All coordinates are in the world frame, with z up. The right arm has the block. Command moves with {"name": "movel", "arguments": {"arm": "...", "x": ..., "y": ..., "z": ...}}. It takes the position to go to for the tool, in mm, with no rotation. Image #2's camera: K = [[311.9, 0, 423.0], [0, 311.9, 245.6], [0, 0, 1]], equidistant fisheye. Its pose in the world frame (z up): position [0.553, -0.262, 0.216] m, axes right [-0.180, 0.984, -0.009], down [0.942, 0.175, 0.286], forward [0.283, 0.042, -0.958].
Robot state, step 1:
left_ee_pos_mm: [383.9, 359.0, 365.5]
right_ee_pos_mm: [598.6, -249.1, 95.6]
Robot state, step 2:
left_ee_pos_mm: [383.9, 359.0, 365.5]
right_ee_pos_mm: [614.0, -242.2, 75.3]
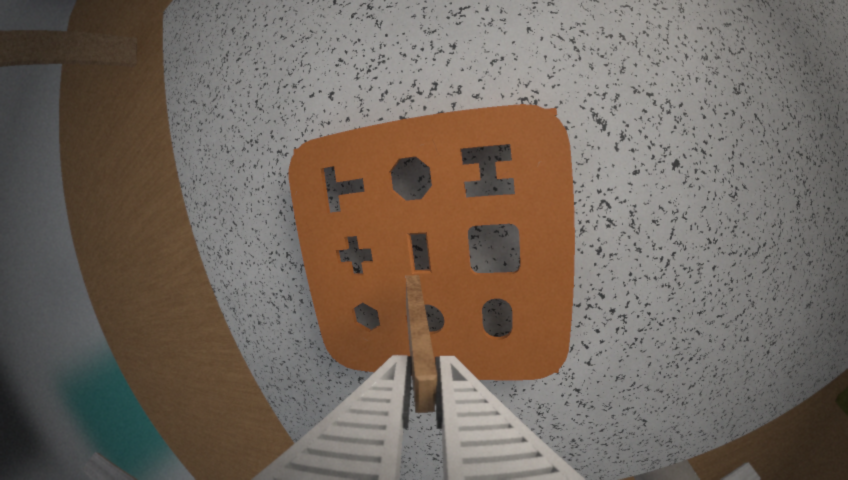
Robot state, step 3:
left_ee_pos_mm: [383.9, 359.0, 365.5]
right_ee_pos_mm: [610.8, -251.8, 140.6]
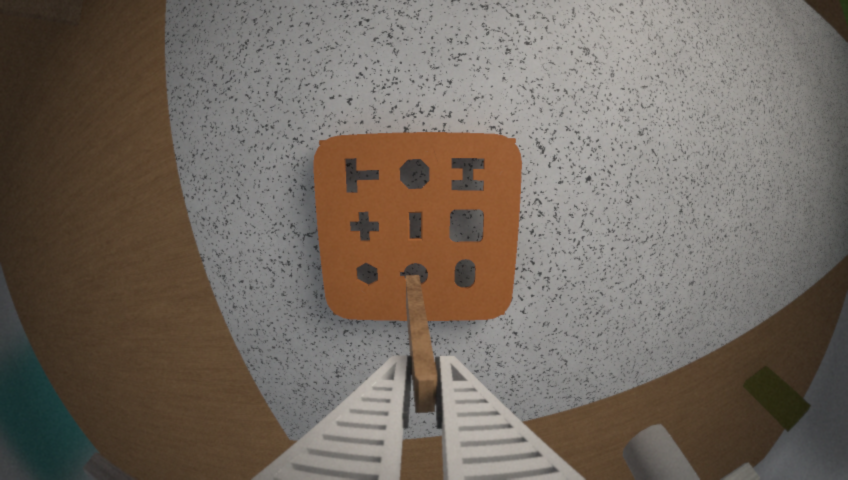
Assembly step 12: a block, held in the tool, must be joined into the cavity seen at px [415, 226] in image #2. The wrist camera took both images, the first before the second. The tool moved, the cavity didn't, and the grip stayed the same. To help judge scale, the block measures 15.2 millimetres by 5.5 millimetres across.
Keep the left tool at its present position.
{"name": "movel", "arguments": {"arm": "left", "x": 383.9, "y": 359.0, "z": 365.5}}
